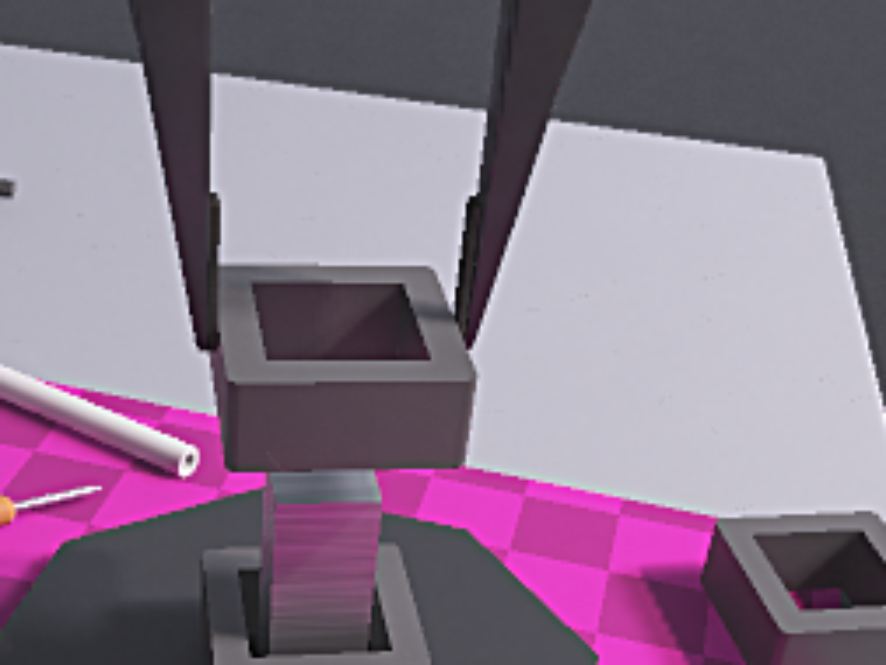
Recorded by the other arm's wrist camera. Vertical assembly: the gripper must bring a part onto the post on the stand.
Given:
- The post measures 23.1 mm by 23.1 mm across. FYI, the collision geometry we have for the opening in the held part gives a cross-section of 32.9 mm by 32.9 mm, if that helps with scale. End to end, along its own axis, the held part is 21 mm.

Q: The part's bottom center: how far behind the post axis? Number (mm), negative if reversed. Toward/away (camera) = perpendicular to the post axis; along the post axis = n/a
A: 0.1
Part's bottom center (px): (332, 406)
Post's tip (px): (322, 472)
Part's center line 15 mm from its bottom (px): (336, 344)
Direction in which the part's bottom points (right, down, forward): [-0.09, 0.79, 0.61]
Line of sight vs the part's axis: 58°
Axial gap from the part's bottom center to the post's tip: 17.0 mm
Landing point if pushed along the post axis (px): (327, 472)
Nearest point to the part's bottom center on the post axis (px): (327, 406)
